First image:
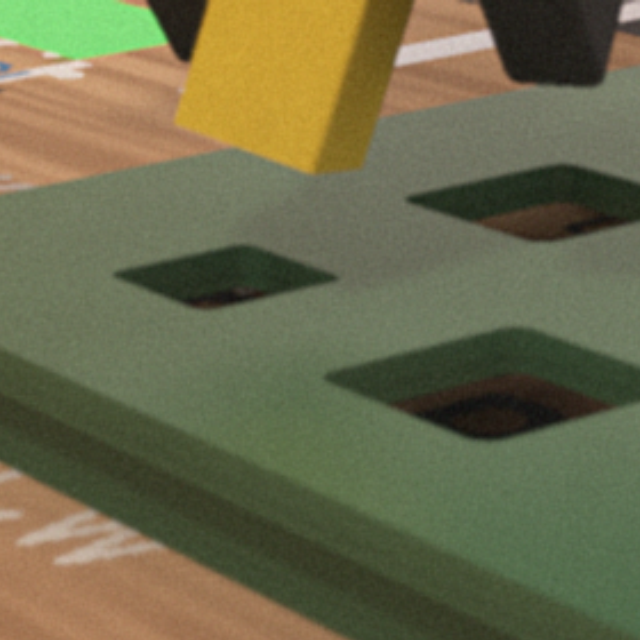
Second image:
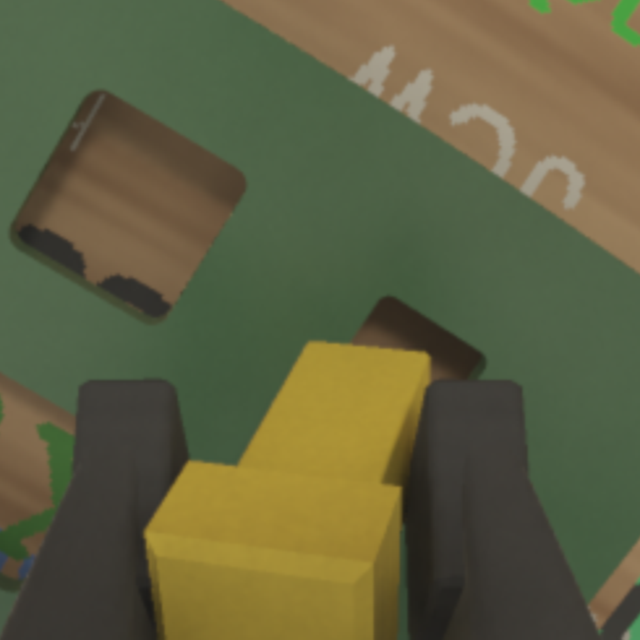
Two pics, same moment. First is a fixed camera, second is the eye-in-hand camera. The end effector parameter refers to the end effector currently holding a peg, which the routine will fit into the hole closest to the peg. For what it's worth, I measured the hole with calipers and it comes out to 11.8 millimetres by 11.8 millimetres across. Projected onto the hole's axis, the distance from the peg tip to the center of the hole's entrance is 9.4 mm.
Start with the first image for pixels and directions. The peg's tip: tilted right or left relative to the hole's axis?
left
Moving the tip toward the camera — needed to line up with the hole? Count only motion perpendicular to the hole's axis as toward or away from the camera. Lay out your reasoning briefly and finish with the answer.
The first image: tip at [269, 146], hole at [225, 276]
The second image: tip at [367, 401], hole at [403, 377]
Let g be the gap along the axis, d the offset away from the first image's camera, and s the offset to the right in the first image
s ≈ 3.2 mm
In the first image it looks 8.5 mm out along the axis: 0.96 g + 0.28 d = 8.5
In the second image it looks 1.2 mm out along the axis: 0.3 g + 0.95 d + 0.11 s = 1.2
Solving: g = 9.5 mm, d = -2.1 mm
Answer: no
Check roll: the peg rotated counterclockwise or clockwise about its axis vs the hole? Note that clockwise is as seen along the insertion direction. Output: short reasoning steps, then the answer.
Across its tip, its midline runs from [200, 121] to [339, 171]
Matched to the hole, that would run from [225, 123] to [314, 169]
So it's rolled about 32° counterclockwise
Answer: counterclockwise
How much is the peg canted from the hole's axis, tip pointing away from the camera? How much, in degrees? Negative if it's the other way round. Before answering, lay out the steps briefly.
If it were straight, the peg would be seen about 76° from end-on
It's seen about 82° from end-on
Its tail end leans 82 - 76 = 6° away from the camera, so its tip points toward the camera
Answer: -6
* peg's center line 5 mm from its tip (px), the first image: [291, 73]
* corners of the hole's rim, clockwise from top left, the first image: [105, 273], [245, 242], [346, 278], [203, 312]
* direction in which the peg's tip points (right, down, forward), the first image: [-0.29, 0.91, 0.29]
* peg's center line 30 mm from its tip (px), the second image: [267, 625]
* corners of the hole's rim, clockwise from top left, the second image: [385, 290], [492, 359], [420, 460], [313, 396]
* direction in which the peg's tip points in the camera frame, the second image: [0.26, -0.55, 0.79]
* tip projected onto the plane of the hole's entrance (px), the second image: [362, 370]
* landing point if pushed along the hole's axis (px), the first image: [272, 283]
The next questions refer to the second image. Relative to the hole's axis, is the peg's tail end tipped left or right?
left
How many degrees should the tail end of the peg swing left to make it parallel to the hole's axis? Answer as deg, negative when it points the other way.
-17
